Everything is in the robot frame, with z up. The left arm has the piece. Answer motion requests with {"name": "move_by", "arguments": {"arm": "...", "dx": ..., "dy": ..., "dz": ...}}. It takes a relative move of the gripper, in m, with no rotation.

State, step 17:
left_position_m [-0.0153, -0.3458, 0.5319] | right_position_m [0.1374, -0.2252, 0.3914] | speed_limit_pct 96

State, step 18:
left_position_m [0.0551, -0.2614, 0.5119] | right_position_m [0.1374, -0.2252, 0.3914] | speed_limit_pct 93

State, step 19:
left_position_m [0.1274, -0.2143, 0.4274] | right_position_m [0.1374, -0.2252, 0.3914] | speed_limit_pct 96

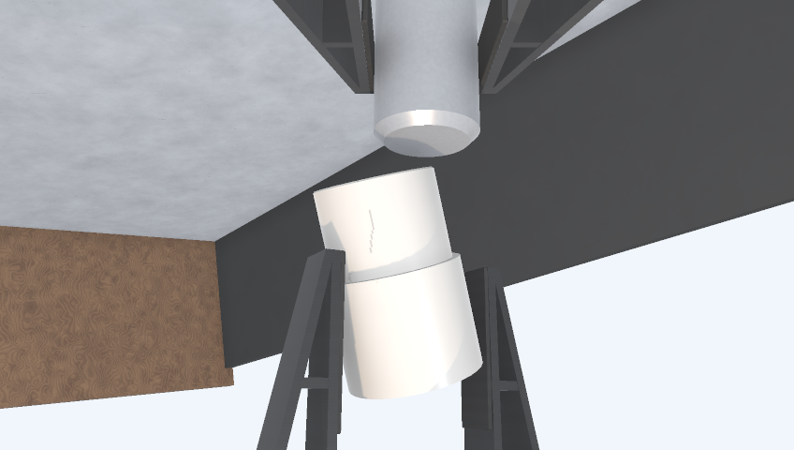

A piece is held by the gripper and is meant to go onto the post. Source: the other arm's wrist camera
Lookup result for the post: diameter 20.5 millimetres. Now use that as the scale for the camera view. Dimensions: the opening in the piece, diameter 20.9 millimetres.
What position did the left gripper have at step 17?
[-0.0153, -0.3458, 0.5319]
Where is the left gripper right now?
[0.1274, -0.2143, 0.4274]
